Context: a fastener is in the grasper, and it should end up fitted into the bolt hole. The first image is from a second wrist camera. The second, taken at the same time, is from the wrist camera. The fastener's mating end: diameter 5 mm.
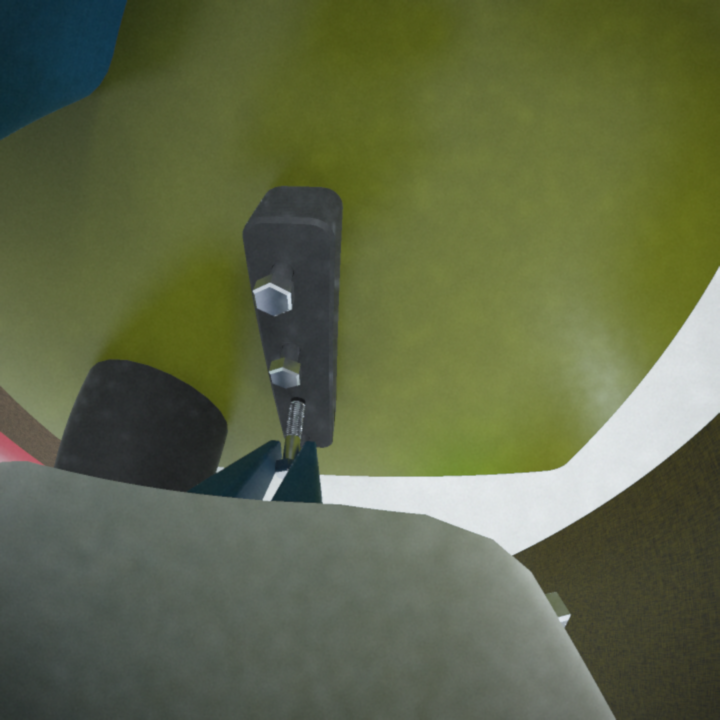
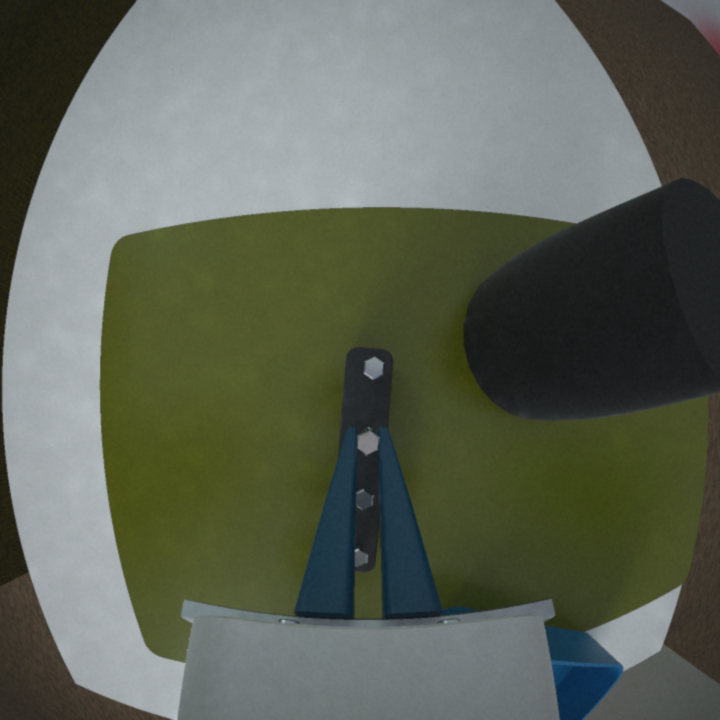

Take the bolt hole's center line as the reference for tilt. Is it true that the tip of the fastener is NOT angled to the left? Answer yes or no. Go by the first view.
no

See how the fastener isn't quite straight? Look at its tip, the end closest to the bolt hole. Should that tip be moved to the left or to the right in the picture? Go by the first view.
Right

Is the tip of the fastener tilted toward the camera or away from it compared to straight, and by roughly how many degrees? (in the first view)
Away from the camera, 2.7°

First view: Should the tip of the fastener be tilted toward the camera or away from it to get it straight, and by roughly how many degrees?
Toward the camera, 2.7°

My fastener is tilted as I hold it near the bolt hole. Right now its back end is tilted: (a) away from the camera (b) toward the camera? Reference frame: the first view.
b
